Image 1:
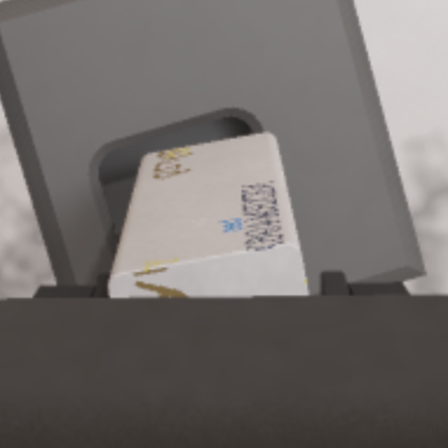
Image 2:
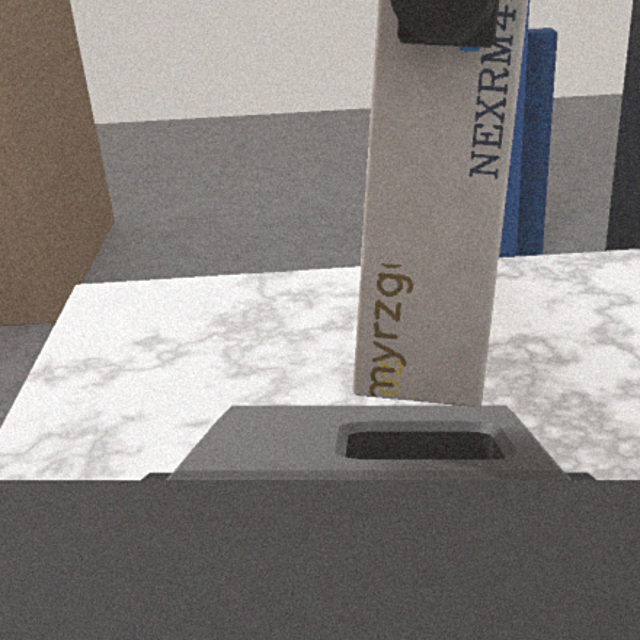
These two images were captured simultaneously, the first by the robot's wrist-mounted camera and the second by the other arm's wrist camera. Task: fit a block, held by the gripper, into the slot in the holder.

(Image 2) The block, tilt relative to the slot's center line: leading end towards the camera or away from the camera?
away

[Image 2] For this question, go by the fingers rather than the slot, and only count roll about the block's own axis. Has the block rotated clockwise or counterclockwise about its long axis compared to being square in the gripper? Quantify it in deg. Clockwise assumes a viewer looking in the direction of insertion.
counterclockwise, 10°

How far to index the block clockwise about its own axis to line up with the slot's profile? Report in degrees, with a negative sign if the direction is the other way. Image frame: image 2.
-5

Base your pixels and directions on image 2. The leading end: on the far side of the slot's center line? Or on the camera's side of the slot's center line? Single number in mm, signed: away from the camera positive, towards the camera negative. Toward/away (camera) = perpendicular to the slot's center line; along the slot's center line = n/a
2.5

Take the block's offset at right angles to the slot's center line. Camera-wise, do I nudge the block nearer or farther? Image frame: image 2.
nearer

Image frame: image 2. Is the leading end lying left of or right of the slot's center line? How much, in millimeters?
left, 0.5 mm

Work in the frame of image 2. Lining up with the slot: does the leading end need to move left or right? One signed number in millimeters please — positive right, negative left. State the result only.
0.5
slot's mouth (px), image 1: (193, 211)
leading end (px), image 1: (219, 208)
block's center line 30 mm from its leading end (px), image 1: (219, 287)
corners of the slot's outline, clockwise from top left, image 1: (92, 157), (248, 111), (291, 264), (138, 310)
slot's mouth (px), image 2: (422, 438)
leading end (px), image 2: (419, 383)
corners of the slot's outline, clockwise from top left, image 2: (348, 423), (489, 423), (511, 457), (344, 457)
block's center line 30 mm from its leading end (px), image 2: (442, 118)
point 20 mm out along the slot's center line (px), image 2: (425, 266)
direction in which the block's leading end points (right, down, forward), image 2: [-0.07, 0.95, 0.31]
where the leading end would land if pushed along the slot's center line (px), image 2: (418, 434)
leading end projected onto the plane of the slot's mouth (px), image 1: (214, 201)
